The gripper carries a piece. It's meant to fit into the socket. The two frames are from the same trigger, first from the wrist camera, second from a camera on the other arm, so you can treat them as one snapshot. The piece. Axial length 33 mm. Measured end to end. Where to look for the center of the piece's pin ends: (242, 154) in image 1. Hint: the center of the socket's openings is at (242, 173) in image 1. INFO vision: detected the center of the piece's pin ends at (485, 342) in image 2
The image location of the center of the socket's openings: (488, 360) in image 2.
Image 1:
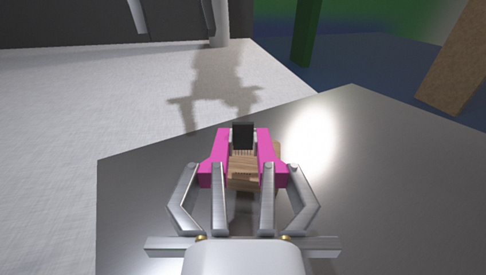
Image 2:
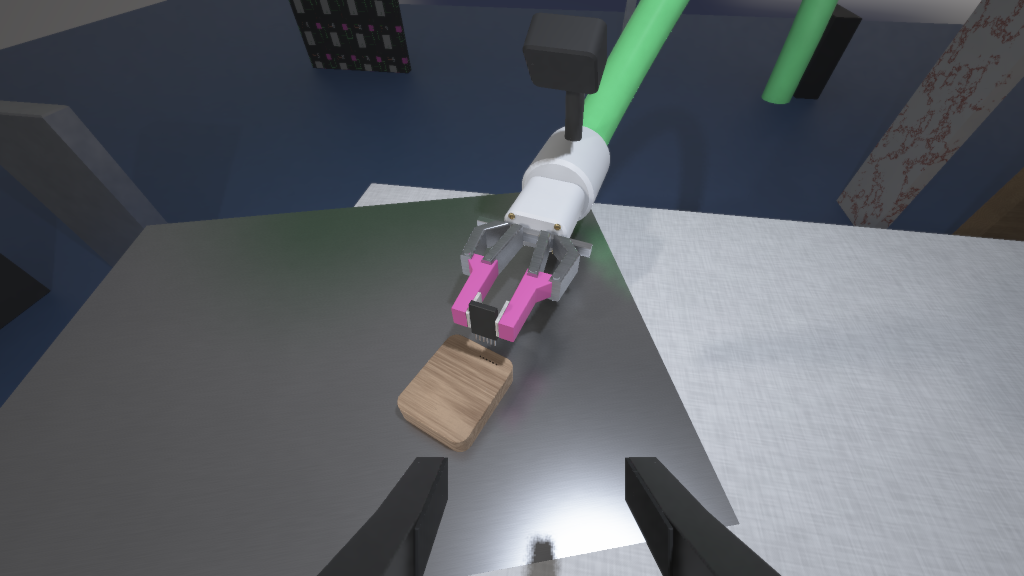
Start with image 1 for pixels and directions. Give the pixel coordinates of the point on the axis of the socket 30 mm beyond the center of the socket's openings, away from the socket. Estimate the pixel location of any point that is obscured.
(242, 148)

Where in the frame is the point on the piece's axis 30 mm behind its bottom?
(243, 126)

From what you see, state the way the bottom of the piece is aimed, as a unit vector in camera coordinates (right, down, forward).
[0.00, 0.77, 0.64]

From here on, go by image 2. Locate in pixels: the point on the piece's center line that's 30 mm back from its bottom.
(483, 309)

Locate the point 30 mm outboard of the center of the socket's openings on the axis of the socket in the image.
(485, 333)

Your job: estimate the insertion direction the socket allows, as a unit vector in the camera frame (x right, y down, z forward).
[0.00, 0.68, 0.73]

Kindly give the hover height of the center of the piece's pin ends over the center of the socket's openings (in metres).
0.0222 m

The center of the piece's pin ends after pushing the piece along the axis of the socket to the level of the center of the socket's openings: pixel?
(487, 361)

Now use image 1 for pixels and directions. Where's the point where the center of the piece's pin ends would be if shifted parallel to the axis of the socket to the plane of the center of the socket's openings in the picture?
(242, 172)

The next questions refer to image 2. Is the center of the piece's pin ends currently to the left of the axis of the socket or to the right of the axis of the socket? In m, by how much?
left, 0.0005 m

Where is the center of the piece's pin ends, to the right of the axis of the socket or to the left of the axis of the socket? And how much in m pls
left, 0.0005 m

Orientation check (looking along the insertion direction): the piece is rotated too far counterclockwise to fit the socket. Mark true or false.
True

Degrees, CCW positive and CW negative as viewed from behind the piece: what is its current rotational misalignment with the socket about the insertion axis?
9°

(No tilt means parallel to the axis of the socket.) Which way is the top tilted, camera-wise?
Away from the camera.

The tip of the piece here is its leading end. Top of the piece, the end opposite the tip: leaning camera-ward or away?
Away

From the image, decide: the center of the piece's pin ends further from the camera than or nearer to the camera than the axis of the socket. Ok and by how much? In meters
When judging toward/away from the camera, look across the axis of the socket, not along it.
nearer, 0.0006 m

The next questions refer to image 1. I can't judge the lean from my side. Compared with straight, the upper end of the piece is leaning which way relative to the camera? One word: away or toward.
toward

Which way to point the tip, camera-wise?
Toward the camera.

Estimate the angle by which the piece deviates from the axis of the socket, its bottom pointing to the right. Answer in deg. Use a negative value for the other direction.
0
